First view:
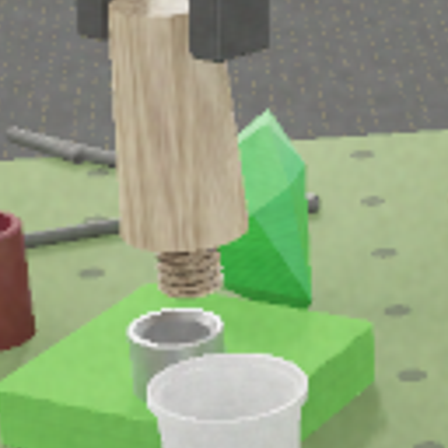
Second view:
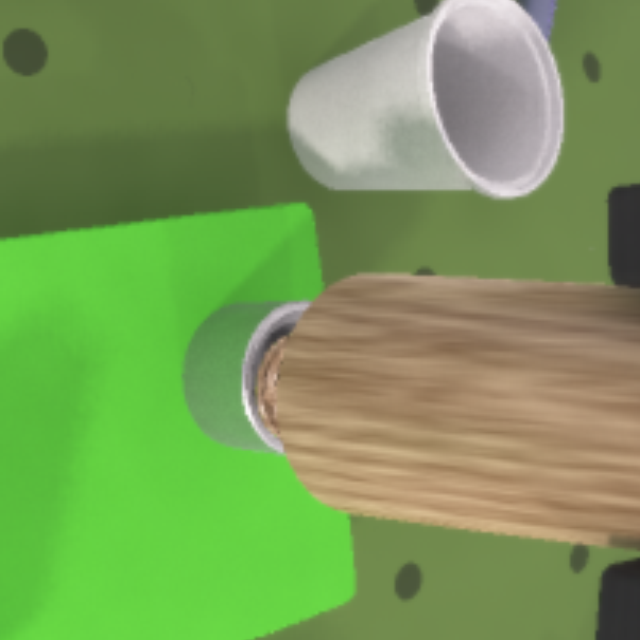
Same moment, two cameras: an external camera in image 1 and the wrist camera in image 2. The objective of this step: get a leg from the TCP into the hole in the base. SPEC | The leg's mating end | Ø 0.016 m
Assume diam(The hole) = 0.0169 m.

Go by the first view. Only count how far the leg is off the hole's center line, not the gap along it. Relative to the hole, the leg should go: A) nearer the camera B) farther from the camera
A

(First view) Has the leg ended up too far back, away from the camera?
Yes

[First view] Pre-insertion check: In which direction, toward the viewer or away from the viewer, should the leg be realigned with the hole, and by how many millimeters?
Toward the viewer, 6.0 mm

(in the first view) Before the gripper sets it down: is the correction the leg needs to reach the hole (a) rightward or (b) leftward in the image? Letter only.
b

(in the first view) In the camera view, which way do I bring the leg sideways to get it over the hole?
To the left

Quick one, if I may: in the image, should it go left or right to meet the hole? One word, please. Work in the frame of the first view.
left
